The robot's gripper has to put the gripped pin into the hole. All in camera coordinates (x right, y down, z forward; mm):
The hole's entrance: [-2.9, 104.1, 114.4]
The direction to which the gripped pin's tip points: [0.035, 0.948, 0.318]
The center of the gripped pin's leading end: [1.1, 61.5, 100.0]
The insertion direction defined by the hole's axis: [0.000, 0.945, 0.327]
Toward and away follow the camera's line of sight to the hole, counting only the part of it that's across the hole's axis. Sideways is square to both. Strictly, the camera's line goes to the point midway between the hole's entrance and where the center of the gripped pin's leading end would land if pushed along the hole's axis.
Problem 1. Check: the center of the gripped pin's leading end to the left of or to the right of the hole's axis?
right
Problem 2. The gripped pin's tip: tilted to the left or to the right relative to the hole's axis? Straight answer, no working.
right
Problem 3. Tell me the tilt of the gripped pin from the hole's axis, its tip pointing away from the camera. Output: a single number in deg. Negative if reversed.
-1
